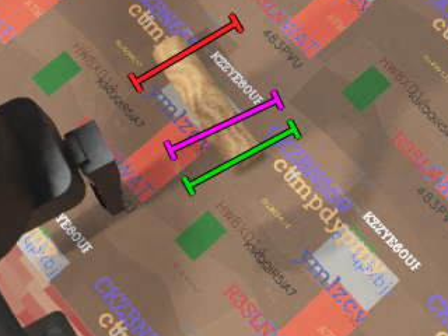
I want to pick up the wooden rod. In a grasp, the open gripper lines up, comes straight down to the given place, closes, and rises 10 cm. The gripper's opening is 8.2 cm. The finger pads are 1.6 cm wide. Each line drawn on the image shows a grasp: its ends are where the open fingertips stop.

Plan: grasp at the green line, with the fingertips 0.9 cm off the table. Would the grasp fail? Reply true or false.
false
